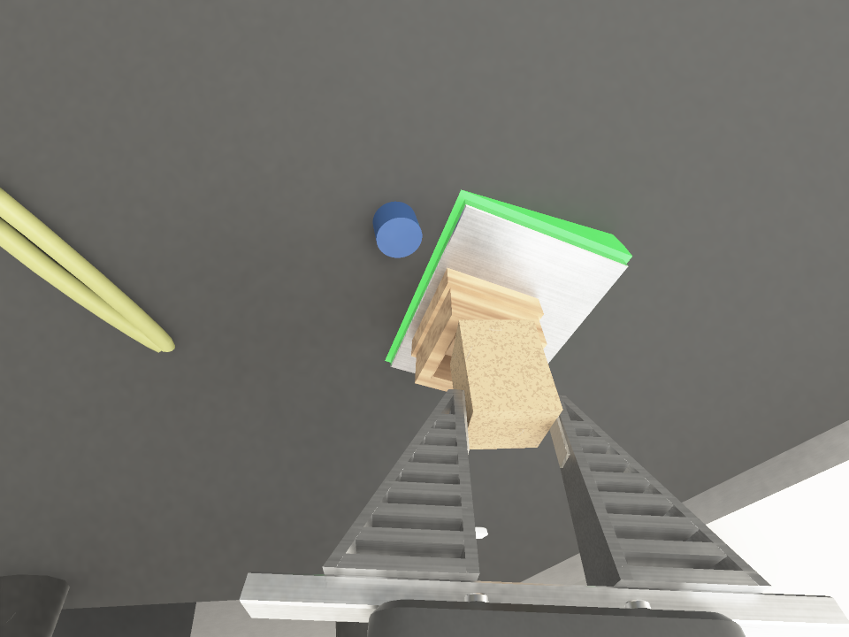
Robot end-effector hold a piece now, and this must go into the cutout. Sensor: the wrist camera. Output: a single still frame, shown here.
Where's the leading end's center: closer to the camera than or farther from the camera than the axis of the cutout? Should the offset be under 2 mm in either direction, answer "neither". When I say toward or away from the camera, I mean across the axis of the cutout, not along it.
closer

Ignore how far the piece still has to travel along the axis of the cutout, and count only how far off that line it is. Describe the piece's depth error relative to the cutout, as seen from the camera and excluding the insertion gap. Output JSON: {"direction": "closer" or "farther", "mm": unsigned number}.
{"direction": "closer", "mm": 16.6}

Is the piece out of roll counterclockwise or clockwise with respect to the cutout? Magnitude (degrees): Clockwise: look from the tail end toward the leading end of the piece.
17° counterclockwise

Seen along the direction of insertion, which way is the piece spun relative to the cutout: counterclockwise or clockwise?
It's spun counterclockwise.

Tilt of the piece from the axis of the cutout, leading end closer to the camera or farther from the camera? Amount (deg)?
11° closer

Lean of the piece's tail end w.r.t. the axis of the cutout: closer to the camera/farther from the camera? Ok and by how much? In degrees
11° farther

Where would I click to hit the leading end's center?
(489, 343)

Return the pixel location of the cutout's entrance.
(477, 364)

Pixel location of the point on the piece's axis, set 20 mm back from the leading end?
(498, 386)

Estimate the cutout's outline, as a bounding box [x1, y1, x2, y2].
[432, 330, 526, 394]

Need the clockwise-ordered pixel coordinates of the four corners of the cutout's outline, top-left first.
(460, 330), (526, 350), (493, 394), (432, 377)

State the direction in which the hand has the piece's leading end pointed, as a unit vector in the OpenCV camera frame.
[-0.06, -0.75, 0.66]

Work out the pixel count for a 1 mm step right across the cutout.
2.3

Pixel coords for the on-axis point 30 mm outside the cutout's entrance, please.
(484, 421)

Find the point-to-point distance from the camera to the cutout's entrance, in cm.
17.5 cm

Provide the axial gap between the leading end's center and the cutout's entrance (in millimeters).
5.2

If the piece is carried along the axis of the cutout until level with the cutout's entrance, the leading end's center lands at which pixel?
(487, 334)

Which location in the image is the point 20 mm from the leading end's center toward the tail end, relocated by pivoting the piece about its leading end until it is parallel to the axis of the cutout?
(495, 380)

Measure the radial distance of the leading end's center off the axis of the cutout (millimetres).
17.6
